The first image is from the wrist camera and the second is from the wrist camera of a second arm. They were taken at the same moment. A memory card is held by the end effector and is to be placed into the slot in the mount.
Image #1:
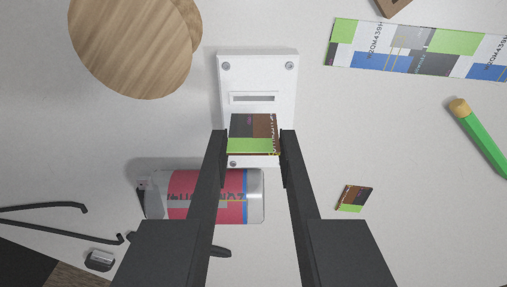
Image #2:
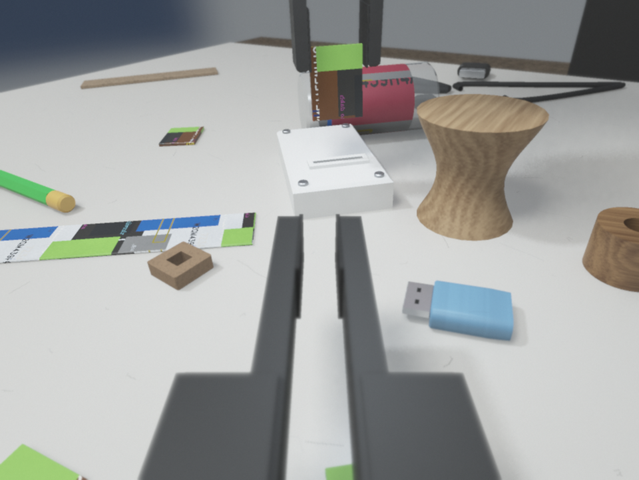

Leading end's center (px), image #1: (253, 114)
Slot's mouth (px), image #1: (253, 98)
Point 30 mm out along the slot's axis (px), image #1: (253, 123)
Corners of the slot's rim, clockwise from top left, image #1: (232, 96), (274, 96), (274, 101), (233, 101)
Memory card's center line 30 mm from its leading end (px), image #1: (253, 151)
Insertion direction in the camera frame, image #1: [0.00, -0.57, 0.82]
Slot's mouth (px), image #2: (338, 159)
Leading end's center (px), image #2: (337, 118)
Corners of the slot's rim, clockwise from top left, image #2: (312, 160), (361, 155), (363, 157), (314, 163)
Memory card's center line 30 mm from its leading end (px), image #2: (335, 50)
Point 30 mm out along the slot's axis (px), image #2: (337, 98)
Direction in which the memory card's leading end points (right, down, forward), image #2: [0.05, 0.88, 0.48]
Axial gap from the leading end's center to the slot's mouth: 20.6 mm
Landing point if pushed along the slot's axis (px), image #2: (338, 159)
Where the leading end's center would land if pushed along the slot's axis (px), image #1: (253, 98)
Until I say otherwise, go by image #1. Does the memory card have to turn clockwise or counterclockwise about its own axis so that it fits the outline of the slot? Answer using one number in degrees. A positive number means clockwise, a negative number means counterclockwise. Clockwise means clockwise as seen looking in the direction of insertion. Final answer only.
0
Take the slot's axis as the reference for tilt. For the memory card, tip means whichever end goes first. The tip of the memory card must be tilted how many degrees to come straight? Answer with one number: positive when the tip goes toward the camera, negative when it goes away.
-5°
